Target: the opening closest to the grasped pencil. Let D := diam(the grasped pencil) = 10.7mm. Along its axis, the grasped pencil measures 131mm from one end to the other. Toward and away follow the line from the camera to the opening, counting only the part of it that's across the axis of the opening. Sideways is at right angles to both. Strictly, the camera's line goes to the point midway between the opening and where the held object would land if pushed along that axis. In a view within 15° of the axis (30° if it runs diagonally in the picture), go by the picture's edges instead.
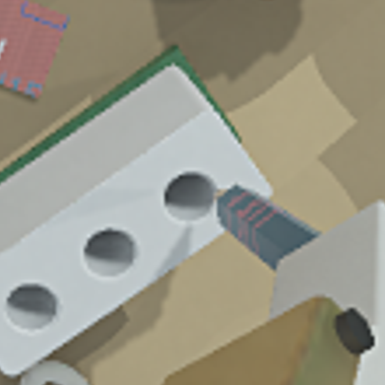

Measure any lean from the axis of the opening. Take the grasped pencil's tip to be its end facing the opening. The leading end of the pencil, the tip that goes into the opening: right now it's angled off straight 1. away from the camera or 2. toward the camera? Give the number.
1

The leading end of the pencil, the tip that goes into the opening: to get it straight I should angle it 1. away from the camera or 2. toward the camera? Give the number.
2

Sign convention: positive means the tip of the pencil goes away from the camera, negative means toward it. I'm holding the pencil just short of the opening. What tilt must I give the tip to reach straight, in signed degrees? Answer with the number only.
-7

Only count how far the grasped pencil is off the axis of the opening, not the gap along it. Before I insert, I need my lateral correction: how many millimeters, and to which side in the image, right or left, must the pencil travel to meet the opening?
6.2 mm, left

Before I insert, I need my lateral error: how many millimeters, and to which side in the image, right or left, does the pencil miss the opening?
6.2 mm, right

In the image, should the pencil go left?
Yes

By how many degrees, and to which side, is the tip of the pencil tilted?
6° to the left

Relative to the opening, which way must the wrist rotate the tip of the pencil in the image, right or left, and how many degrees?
Right, 6 degrees

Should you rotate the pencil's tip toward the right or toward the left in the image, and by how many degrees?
Toward the right, 6°

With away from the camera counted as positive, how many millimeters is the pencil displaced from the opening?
-2.2 mm

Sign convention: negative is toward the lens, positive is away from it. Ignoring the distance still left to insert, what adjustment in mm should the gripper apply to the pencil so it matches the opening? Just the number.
2.2
